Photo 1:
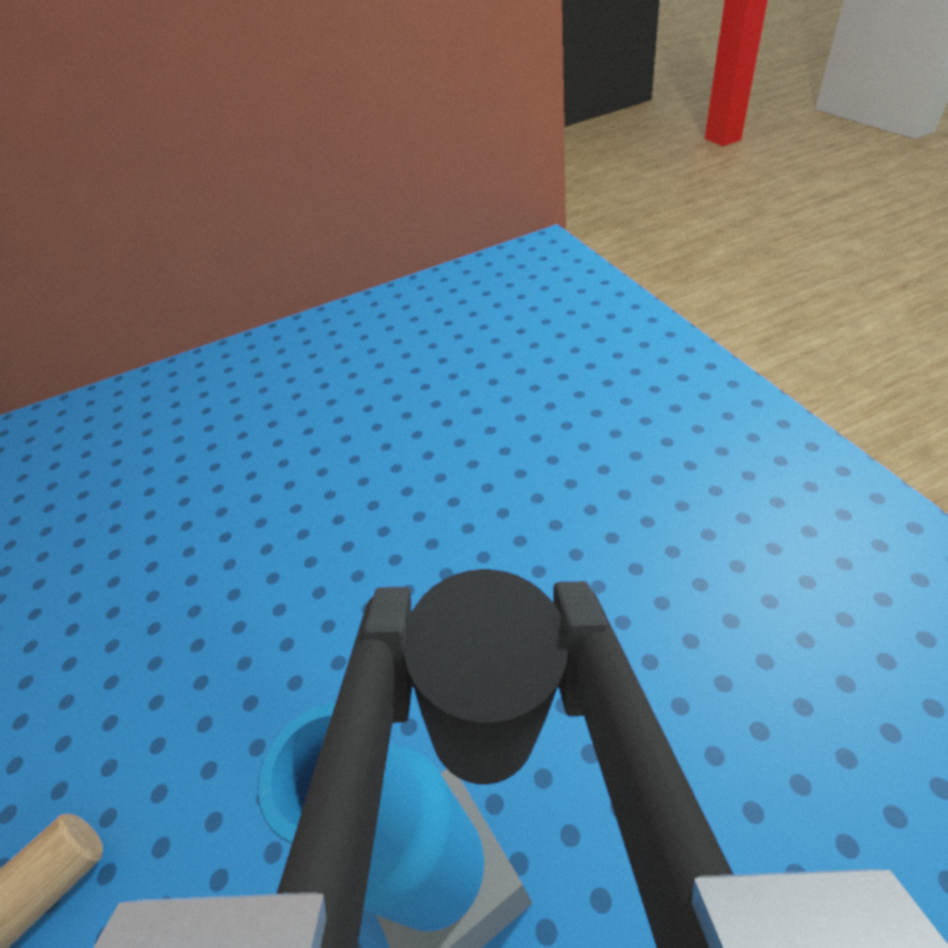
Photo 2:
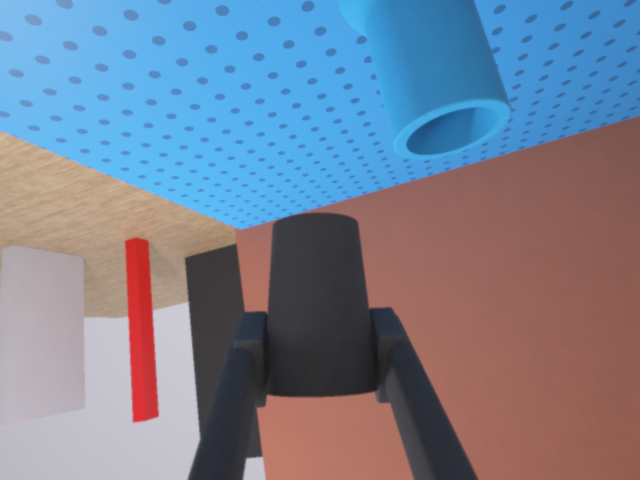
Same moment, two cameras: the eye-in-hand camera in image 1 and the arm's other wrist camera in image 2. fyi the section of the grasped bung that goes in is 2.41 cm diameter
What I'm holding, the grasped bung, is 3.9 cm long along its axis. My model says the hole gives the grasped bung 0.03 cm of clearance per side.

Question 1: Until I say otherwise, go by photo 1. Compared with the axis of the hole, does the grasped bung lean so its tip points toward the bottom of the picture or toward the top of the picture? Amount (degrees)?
1 degree down

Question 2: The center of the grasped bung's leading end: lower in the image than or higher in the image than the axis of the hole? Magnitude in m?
0.0011 m higher

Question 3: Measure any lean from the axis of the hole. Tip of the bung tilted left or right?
Left

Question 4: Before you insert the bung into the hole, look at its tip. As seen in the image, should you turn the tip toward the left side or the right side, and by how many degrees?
The right side, 8 degrees
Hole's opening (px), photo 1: [321, 768]
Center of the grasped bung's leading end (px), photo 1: [483, 726]
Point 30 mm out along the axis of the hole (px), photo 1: [272, 725]
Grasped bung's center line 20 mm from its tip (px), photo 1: [484, 687]
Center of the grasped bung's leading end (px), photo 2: [315, 226]
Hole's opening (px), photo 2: [451, 133]
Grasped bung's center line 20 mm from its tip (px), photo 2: [318, 305]
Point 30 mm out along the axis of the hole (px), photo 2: [481, 237]
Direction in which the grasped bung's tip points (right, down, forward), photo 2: [-0.03, -0.96, 0.27]
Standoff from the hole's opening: 0.0202 m
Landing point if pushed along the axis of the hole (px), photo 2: [302, 154]
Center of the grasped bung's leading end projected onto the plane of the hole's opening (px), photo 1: [494, 756]
